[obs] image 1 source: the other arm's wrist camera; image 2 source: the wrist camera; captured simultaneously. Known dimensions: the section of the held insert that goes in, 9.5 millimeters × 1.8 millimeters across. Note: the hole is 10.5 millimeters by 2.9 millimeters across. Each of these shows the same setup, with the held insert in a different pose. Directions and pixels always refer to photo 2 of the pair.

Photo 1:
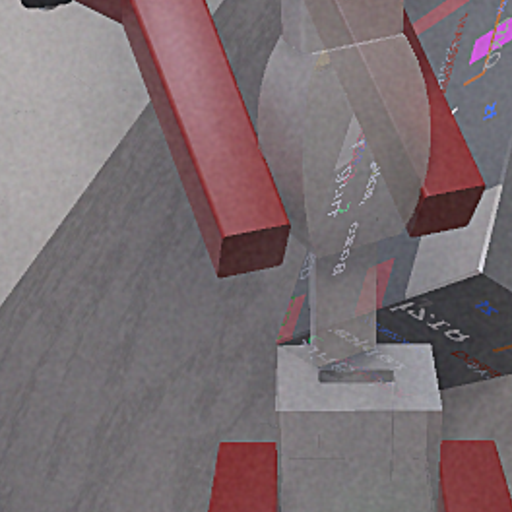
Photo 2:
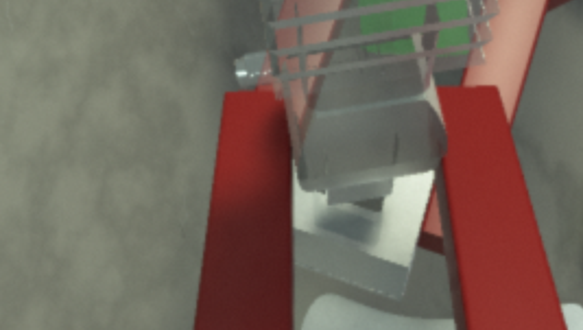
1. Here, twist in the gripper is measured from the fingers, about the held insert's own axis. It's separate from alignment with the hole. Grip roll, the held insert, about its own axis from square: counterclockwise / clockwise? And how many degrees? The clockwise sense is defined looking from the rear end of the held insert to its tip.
8° counterclockwise

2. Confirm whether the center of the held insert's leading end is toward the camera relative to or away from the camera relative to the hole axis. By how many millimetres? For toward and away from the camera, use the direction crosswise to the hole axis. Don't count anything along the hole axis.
1.2 mm toward

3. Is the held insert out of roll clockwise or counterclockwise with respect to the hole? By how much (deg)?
28° counterclockwise

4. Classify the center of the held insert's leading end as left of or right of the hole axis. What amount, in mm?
1.5 mm right

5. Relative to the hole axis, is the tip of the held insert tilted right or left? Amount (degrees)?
0°

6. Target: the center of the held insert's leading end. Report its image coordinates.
[358, 194]

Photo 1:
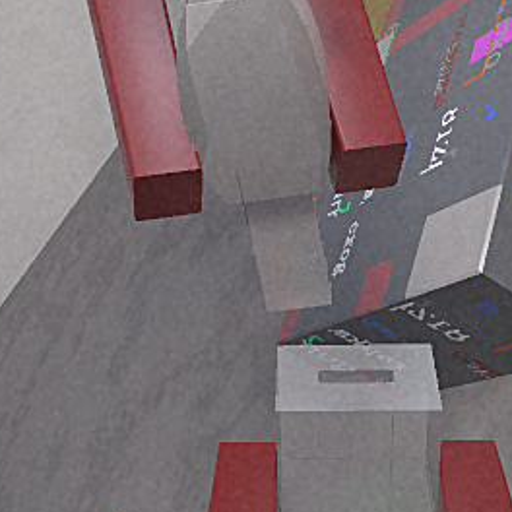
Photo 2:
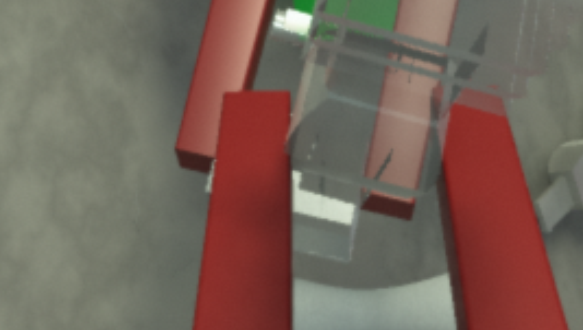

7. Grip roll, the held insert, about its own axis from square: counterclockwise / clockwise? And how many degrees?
15° clockwise

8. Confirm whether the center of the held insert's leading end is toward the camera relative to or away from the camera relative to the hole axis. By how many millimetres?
7.5 mm toward

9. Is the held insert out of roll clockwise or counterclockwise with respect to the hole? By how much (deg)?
0°

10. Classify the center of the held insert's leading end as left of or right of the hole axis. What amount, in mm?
5.9 mm right

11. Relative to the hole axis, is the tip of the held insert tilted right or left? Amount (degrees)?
8° left

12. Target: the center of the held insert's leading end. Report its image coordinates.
[330, 191]

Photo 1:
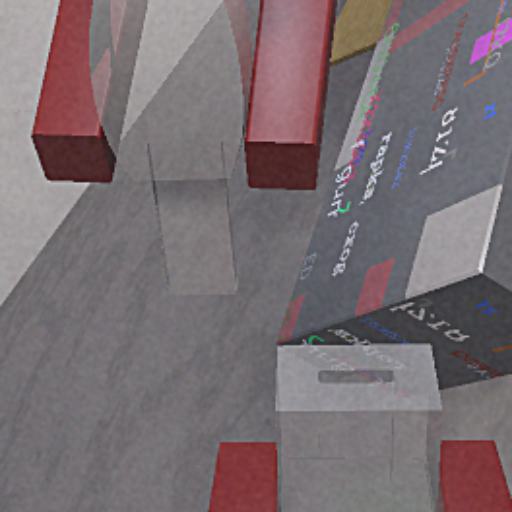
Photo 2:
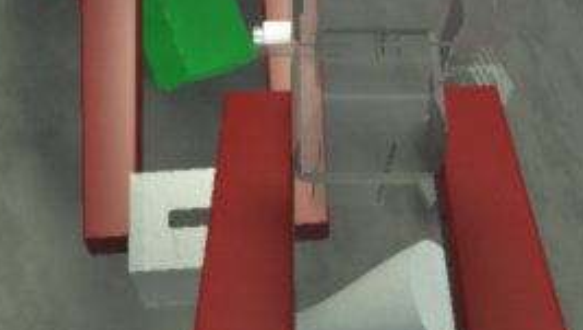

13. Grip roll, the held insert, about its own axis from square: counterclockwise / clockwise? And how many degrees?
0°

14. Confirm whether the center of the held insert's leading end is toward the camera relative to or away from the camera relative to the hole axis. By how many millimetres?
2.3 mm toward

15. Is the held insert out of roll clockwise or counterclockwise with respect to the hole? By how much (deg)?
3° clockwise

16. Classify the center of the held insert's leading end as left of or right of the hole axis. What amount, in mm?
20.8 mm right

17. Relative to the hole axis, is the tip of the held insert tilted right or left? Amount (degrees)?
2° left

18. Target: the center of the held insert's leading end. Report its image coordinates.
[344, 200]
